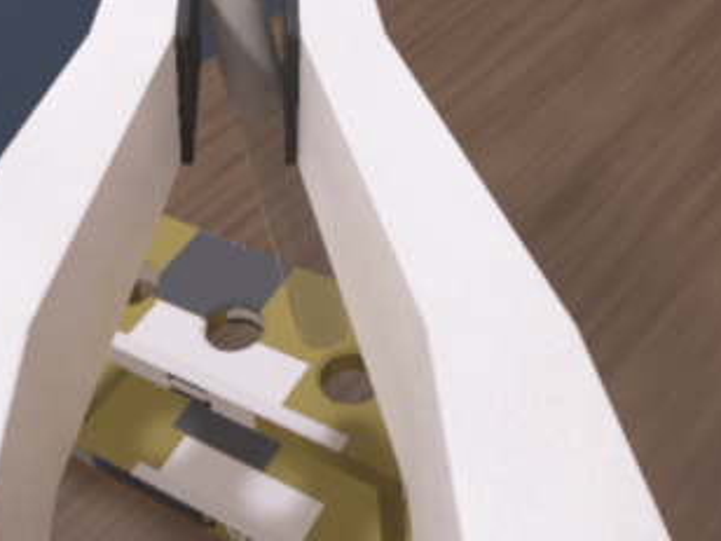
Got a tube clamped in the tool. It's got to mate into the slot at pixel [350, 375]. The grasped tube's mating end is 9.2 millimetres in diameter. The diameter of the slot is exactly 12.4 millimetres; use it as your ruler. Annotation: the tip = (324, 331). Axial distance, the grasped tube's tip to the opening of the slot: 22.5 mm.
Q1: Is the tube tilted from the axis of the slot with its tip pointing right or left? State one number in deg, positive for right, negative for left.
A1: +8
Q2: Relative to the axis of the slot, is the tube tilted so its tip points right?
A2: yes
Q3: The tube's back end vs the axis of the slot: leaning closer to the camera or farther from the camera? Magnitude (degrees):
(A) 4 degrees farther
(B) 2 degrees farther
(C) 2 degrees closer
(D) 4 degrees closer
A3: A
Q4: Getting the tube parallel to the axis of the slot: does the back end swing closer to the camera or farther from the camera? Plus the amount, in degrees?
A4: closer, 4 degrees
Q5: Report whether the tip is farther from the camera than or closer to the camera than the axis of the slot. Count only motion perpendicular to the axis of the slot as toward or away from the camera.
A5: closer
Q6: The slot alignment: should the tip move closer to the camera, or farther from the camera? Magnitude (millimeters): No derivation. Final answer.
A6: farther, 9.1 mm
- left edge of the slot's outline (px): (318, 377)
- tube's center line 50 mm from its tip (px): (259, 98)
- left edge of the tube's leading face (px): (301, 335)
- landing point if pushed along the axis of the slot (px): (332, 416)
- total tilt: 8 degrees
